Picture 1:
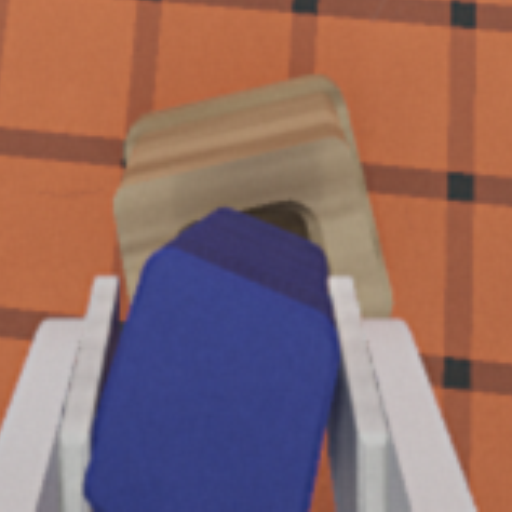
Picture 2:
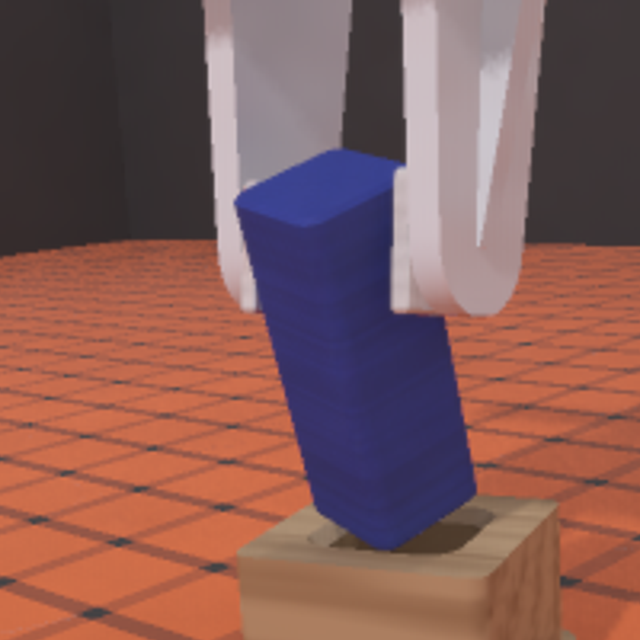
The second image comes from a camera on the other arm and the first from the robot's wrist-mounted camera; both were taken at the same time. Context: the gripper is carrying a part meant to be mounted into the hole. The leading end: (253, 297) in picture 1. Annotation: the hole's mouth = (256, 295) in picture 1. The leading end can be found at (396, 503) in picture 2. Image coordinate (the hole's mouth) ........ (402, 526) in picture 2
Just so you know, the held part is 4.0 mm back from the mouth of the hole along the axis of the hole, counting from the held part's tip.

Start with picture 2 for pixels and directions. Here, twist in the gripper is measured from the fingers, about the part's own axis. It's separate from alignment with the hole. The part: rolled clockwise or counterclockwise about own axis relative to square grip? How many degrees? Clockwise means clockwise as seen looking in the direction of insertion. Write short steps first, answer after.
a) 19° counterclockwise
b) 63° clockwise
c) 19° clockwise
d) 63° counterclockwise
Across its leading end, its midline runs from (351, 531) to (439, 475)
Square in the fingers, that would run from (365, 537) to (425, 470)
So it's rolled about 19° clockwise
Final answer: c
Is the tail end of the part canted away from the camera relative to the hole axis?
no
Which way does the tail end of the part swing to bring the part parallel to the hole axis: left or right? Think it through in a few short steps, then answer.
Leading end at (396, 503)
30 mm back along its center line: (352, 311)
If it were straight, that would be at (384, 286)
The difference has a component of 32.8 px left
At about 7.72 px/mm, that's 32.8 / 7.72 = 4.2 mm
Its tail end leans asin(4.2 / 30) = 8° that way, so its leading end points right
Final answer: right
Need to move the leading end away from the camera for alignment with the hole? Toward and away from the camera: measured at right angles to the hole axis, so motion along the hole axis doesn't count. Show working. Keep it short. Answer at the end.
Picture 2: leading end at (396, 503), hole at (402, 526)
Picture 1: leading end at (253, 297), hole at (256, 295)
Let g be the gap along the axis, d the offset away from picture 2's camera, and s the offset to the right in picture 2
s ≈ -0.7 mm
In picture 2 it looks 3.3 mm out along the axis: 0.96 g + 0.3 d = 3.3
In picture 1 it looks -0.4 mm across the axis (right is positive): 0.58 d - 0.81 s = -0.4
Solving: g = 4.0 mm, d = -1.7 mm
Final answer: yes
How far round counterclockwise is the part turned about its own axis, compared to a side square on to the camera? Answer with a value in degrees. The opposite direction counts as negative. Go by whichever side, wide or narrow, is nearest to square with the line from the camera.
32
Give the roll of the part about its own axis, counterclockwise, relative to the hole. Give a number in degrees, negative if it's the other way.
-30
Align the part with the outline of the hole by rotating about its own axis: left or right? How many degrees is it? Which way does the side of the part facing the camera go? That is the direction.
right, 30°
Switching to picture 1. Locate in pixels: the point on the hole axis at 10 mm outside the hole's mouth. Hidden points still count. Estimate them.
(257, 342)
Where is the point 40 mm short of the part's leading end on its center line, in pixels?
(222, 382)
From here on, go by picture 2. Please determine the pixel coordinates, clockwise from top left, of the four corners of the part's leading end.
(316, 510), (403, 457), (478, 495), (388, 554)
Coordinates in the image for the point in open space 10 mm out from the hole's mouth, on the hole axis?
(399, 457)
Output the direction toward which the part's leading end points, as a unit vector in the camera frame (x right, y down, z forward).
[0.22, 0.84, 0.49]
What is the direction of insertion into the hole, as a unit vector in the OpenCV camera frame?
[0.07, 0.98, 0.21]
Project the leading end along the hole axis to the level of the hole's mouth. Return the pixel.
(397, 530)
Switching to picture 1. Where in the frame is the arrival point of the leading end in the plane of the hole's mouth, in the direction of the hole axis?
(253, 280)
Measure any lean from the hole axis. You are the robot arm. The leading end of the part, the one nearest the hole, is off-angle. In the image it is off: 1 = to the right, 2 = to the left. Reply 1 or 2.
1
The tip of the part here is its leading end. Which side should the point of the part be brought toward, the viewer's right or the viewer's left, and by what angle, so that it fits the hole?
The viewer's left, 4°
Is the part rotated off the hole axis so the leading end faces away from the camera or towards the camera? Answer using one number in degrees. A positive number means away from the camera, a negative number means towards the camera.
20
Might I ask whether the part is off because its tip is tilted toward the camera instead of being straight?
No
